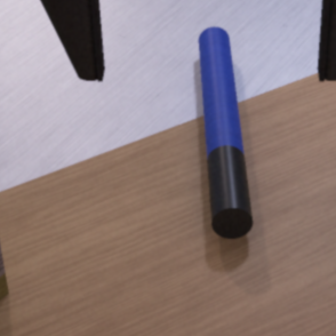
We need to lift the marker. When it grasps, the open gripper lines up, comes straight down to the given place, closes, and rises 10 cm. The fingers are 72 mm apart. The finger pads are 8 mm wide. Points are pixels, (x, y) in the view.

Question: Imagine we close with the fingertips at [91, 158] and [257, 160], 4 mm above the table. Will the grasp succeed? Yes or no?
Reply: Yes
